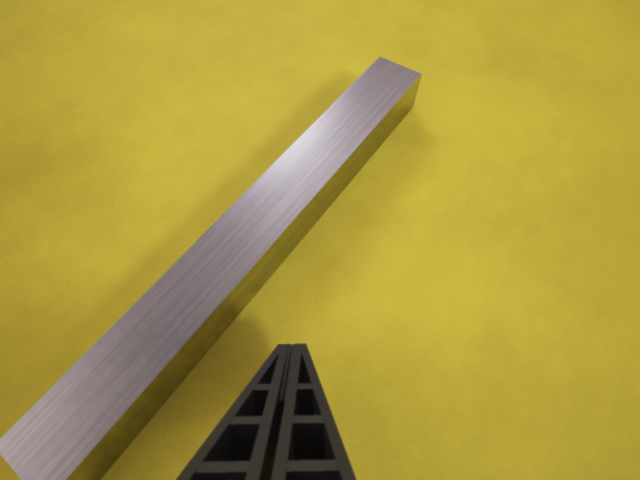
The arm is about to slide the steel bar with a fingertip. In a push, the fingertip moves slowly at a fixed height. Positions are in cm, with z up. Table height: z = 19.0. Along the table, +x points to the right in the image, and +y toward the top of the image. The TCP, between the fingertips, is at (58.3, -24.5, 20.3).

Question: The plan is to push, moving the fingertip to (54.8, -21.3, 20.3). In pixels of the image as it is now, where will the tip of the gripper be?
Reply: (184, 267)

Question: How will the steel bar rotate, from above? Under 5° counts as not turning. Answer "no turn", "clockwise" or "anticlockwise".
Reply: clockwise

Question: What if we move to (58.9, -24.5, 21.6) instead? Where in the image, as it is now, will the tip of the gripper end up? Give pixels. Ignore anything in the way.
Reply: (310, 362)

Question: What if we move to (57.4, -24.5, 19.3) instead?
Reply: (263, 377)

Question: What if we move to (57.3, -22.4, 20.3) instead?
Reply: (259, 297)

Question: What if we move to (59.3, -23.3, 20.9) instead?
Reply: (328, 321)
